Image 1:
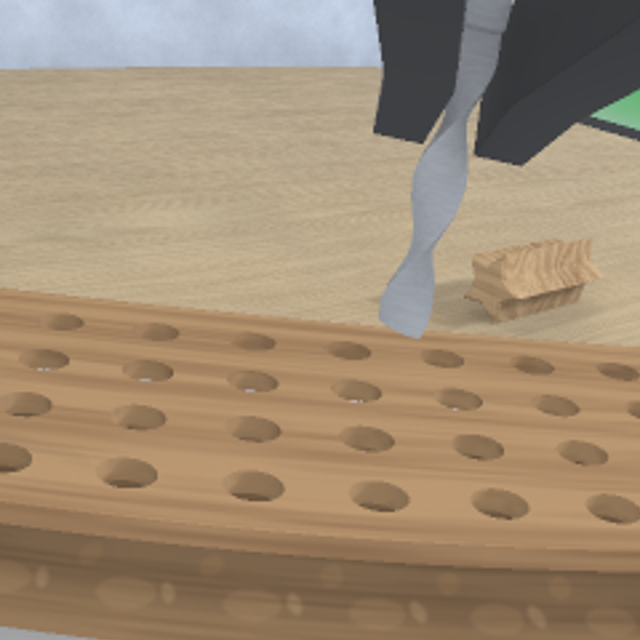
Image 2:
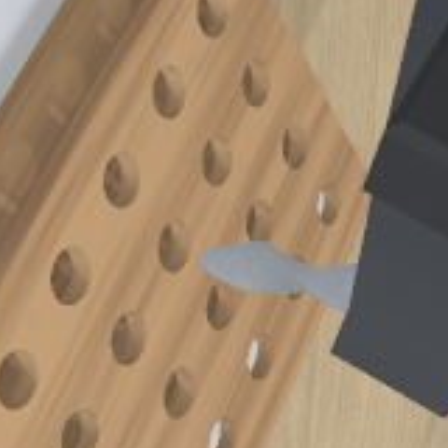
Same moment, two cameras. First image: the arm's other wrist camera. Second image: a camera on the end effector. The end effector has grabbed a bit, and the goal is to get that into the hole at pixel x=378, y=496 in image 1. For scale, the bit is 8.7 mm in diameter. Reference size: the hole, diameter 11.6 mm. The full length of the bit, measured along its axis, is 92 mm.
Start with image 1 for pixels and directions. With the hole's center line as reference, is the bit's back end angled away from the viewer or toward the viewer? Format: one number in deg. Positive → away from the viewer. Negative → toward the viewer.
-1
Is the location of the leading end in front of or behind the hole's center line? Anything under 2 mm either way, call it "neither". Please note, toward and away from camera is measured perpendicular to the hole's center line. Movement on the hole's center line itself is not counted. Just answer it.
in front
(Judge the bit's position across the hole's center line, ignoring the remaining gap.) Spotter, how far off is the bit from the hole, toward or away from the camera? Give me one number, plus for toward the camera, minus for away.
+9 mm
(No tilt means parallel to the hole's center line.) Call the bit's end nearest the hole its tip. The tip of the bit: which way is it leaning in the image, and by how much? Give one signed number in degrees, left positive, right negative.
6°
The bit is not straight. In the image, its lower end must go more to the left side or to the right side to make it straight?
right
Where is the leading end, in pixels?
(399, 327)
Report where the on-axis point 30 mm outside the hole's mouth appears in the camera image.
(405, 348)
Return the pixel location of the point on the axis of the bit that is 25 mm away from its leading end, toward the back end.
(438, 186)
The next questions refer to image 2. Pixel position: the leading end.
(215, 257)
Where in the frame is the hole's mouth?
(71, 276)
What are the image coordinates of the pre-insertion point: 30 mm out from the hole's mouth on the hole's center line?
(196, 294)
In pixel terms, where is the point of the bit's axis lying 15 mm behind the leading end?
(285, 272)
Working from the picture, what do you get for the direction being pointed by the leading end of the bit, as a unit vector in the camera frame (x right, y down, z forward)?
[-0.70, -0.25, 0.67]
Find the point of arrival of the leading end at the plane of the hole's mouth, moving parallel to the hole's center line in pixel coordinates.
(56, 239)
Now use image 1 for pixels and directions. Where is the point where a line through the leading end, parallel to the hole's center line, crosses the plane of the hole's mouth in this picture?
(366, 517)
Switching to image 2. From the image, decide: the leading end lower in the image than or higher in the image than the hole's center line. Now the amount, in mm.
7 mm higher
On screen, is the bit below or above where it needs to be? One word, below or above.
above
